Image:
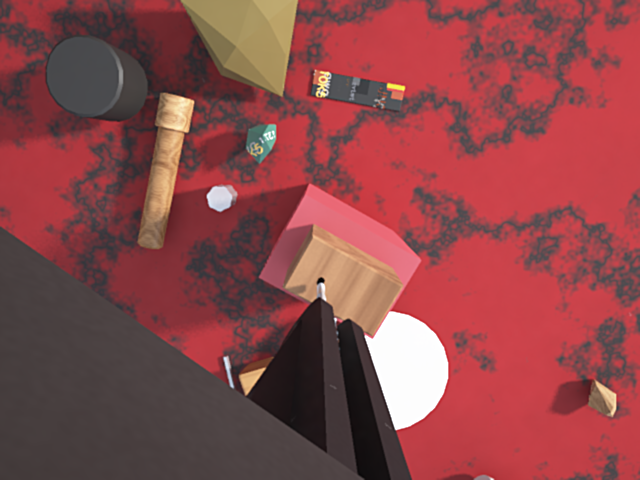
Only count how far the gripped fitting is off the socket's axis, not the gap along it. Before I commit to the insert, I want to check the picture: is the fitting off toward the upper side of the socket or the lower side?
It's off toward the lower side in the picture.
